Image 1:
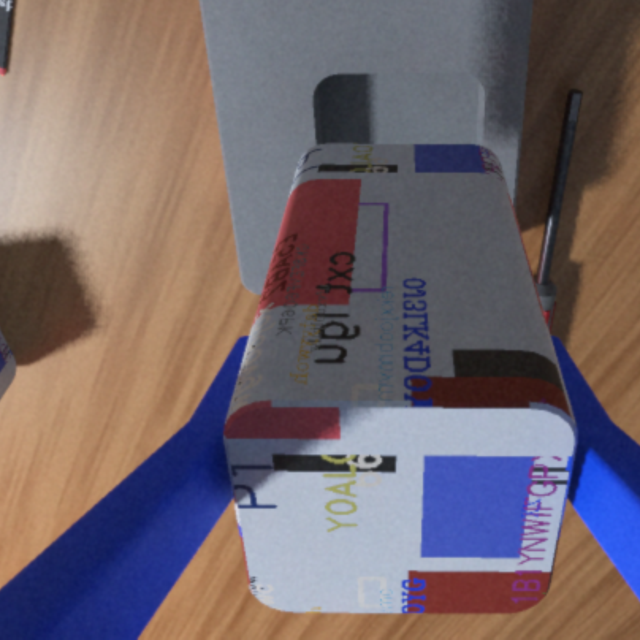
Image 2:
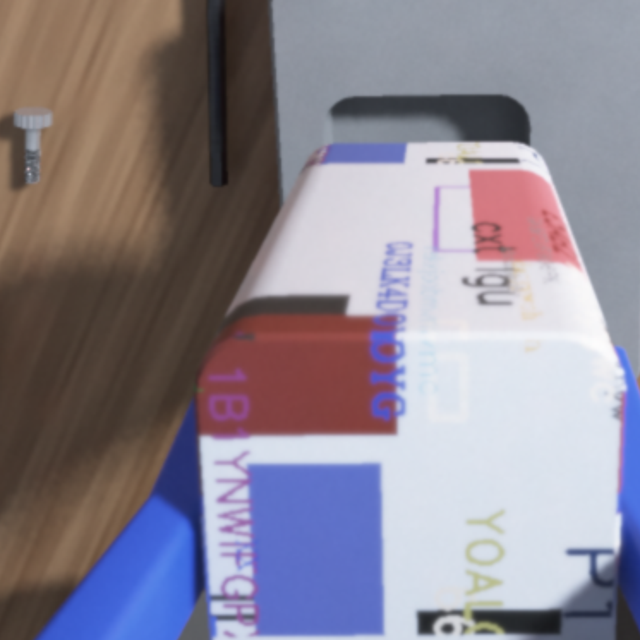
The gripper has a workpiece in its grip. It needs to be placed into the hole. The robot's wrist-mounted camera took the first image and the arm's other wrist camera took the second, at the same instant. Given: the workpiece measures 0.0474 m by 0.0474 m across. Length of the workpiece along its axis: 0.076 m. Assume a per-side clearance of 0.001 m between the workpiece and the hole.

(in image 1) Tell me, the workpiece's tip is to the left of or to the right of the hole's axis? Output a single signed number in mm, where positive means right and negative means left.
-1
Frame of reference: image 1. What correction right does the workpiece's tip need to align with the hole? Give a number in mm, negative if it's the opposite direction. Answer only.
1
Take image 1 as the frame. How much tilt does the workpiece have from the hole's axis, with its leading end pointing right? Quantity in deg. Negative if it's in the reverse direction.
1
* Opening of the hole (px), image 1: (399, 151)
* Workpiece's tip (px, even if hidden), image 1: (399, 229)
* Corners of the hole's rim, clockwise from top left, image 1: (310, 74), (486, 71), (478, 220), (321, 222)
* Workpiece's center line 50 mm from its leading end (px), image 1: (399, 384)
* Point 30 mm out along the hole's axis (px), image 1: (400, 203)
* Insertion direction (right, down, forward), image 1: [0.00, -0.47, 0.88]
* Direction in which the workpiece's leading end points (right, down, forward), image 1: [0.01, -0.47, 0.88]
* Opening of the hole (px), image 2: (428, 194)
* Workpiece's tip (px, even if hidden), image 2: (425, 258)
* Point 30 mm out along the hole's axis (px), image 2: (424, 242)
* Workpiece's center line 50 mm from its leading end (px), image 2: (418, 398)
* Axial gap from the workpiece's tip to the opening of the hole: 41 mm
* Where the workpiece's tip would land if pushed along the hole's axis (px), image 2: (430, 190)
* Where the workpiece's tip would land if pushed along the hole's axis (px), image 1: (397, 154)
